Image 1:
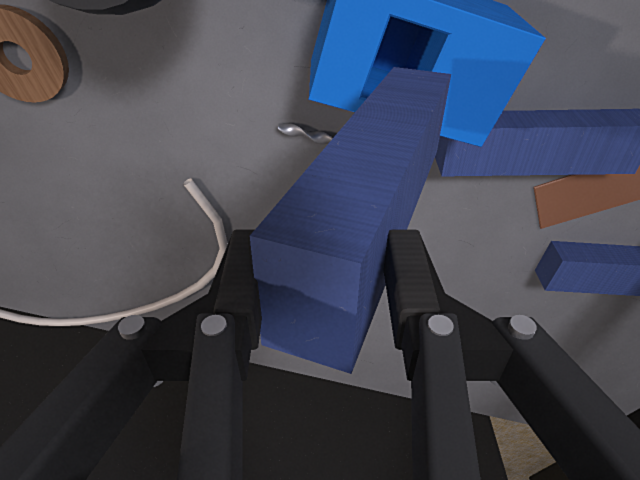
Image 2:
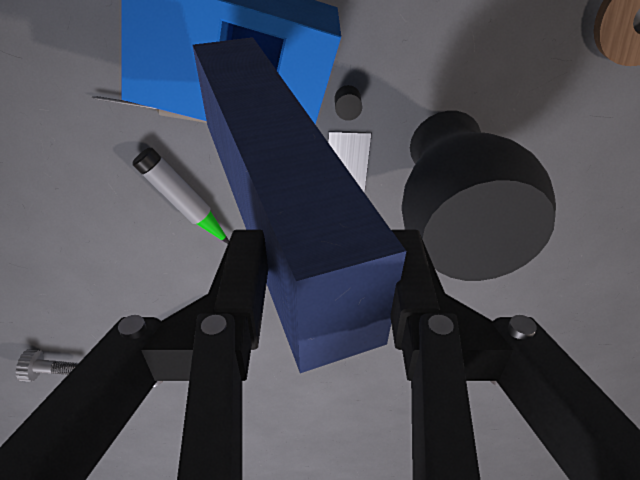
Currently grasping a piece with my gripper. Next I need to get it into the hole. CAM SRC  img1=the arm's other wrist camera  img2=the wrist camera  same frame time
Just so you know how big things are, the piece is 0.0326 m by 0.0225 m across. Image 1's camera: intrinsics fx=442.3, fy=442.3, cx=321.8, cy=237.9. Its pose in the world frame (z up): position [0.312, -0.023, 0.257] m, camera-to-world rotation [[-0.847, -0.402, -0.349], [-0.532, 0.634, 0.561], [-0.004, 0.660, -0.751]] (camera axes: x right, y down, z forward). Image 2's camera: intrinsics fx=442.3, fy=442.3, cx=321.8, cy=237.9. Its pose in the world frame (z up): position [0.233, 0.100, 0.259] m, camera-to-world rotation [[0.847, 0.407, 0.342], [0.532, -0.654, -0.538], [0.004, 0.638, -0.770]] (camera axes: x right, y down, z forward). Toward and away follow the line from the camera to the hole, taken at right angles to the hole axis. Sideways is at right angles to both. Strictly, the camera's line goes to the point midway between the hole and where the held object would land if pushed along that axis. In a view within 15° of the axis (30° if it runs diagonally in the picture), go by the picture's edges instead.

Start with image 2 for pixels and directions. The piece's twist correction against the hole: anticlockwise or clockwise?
The twist correction is clockwise.
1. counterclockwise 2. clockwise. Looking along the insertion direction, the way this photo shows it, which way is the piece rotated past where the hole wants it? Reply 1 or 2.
1
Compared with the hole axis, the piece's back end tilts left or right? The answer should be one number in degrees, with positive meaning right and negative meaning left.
20
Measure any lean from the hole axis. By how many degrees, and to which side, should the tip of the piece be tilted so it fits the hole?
20° to the right
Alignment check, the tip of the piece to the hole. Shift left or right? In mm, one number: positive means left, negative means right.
-5
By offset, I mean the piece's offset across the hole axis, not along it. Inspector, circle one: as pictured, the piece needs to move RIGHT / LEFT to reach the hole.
Right
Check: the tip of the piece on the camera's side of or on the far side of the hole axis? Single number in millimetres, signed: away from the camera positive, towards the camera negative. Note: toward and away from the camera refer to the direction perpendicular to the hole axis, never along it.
-5
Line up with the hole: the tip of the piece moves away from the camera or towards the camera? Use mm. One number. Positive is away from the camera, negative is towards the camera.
5
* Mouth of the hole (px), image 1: (403, 68)
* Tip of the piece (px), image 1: (416, 110)
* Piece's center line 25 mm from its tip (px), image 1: (403, 134)
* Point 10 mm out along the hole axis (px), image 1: (406, 76)
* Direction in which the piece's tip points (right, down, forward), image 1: [0.35, -0.56, 0.75]
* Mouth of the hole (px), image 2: (245, 72)
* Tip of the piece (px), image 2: (228, 83)
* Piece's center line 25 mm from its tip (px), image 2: (243, 112)
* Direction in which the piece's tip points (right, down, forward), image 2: [-0.35, -0.65, 0.67]
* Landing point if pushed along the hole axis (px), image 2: (239, 58)
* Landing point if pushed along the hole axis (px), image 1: (405, 81)
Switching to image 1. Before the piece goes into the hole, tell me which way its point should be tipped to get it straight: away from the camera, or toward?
Toward
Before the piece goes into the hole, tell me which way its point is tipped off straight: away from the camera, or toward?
Away
